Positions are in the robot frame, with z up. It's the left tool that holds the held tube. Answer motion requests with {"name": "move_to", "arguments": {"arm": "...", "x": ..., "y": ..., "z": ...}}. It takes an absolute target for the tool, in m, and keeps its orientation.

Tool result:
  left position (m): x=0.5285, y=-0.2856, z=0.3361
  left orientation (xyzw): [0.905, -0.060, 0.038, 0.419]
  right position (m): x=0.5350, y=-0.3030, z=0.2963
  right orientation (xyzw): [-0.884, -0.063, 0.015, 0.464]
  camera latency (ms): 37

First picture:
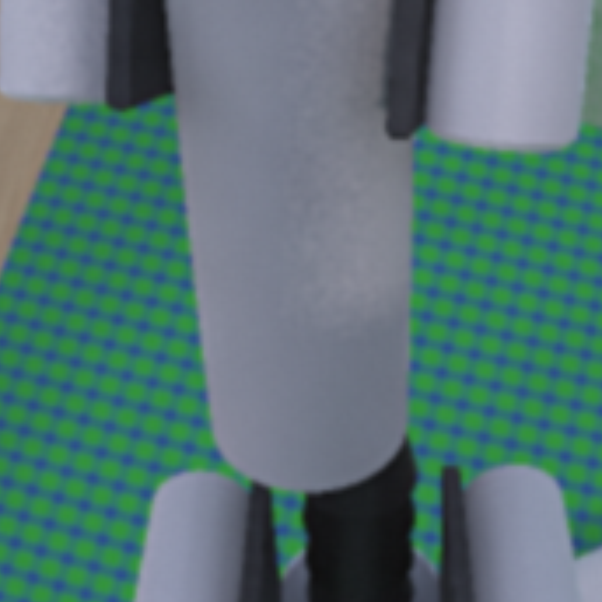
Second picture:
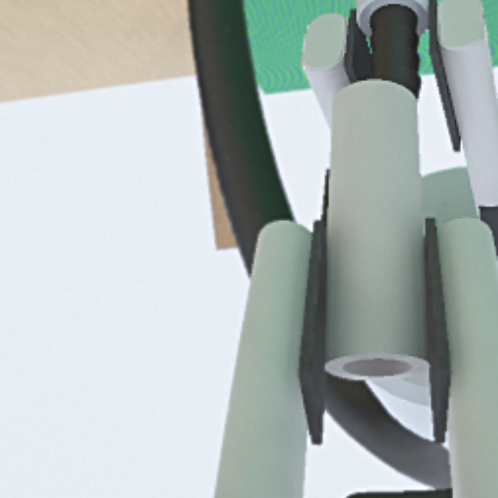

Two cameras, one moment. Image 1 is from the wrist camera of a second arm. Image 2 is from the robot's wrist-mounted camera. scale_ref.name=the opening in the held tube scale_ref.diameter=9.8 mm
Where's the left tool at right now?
x=0.5285, y=-0.2856, z=0.3361
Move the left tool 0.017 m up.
{"name": "move_to", "arguments": {"arm": "left", "x": 0.5285, "y": -0.2856, "z": 0.3531}}
